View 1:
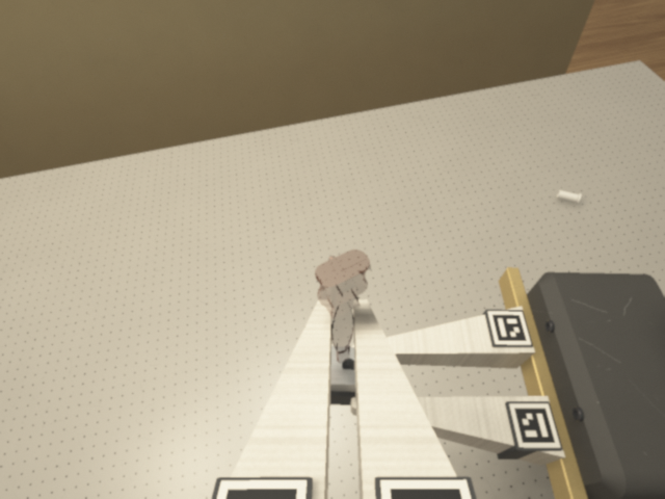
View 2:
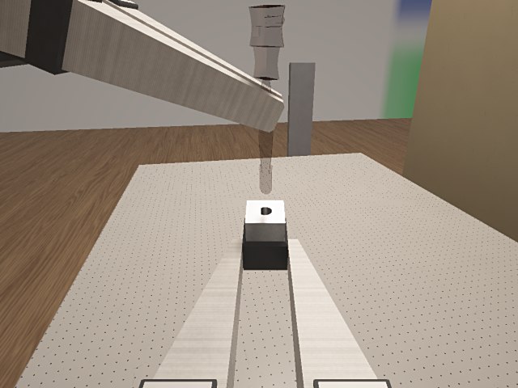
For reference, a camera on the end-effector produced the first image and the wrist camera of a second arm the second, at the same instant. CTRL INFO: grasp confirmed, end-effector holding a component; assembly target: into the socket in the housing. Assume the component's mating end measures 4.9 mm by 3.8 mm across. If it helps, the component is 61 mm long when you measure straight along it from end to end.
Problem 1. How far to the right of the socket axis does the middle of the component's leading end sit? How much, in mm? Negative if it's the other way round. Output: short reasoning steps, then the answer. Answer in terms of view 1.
Tip at (343, 358), socket at (349, 365)
Gap along the axis ≈ 6.5 mm
Pushed straight in, it lands at (341, 364)
Its miss has a component of 7.7 px left
Scale that way ≈ 2.66 px/mm
Offset = 7.7 / 2.66 = 2.9 mm
So: -2.9

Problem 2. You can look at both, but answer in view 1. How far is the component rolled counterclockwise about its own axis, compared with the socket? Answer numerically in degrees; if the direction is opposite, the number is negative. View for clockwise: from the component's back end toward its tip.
+29

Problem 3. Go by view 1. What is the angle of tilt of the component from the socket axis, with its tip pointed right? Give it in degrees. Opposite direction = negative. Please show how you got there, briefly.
Tip at (343, 358)
50 mm back along its center line: (342, 290)
If it were straight, that would be at (363, 291)
The difference has a component of 20.4 px left
At about 3.75 px/mm, that's 20.4 / 3.75 = 5.4 mm
Its back end leans asin(5.4 / 50) = 6° that way, so its tip points right
So: +6
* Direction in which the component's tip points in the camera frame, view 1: [0.01, 0.59, 0.81]
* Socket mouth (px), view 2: (265, 211)
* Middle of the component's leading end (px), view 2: (265, 192)
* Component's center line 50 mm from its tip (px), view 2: (266, 47)
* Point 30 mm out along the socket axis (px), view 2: (265, 137)
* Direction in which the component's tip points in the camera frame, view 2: [0.00, 0.90, 0.44]
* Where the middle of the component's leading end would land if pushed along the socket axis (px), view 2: (265, 206)
